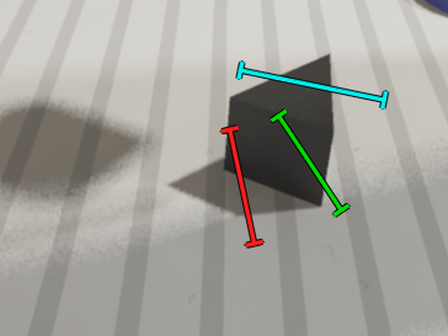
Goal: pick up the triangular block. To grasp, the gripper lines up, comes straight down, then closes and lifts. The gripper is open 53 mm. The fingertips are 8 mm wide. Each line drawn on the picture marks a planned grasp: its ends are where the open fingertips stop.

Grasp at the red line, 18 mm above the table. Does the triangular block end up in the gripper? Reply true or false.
false
